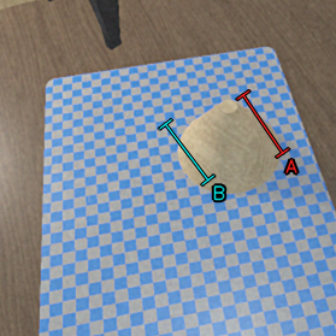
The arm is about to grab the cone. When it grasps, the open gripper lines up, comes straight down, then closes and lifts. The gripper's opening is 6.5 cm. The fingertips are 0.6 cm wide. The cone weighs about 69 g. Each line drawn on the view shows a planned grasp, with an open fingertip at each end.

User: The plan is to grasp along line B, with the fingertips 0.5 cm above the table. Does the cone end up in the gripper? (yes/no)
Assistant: no
